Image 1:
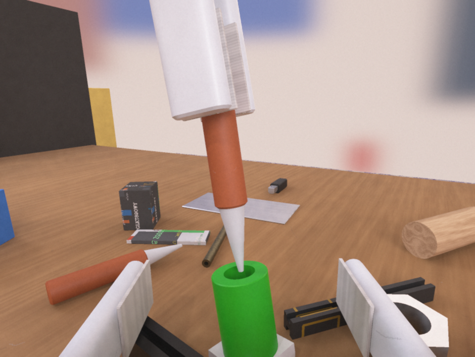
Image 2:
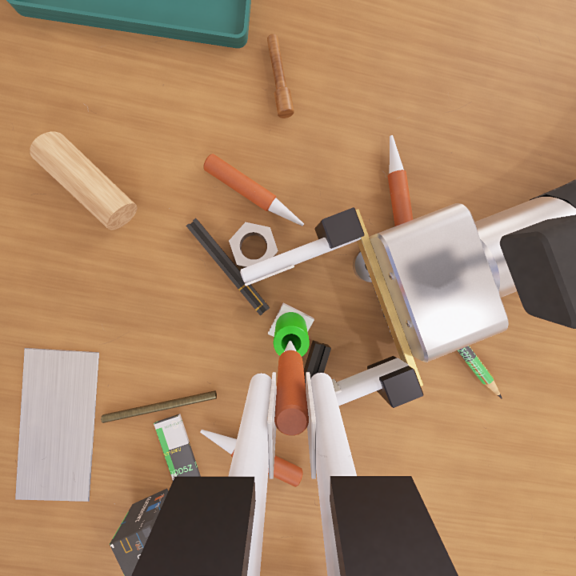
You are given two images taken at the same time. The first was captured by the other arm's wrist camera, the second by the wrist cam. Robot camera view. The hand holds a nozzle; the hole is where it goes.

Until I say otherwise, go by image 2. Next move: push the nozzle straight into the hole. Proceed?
Yes. It's lined up and straight, so guide it straight in.
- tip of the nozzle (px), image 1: [241, 270]
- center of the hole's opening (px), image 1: [239, 271]
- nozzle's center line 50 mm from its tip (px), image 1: [224, 155]
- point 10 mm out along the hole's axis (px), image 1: [235, 249]
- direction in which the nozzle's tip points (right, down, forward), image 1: [0.14, 0.98, 0.12]
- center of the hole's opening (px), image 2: [291, 343]
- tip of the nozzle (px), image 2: [290, 342]
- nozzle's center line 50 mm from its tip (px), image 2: [290, 377]
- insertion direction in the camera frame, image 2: [0.01, -0.19, 0.98]
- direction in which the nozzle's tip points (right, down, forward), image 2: [0.01, -0.19, 0.98]
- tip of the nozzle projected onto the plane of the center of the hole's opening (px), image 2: [290, 342]
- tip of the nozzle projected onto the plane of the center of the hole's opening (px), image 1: [241, 271]
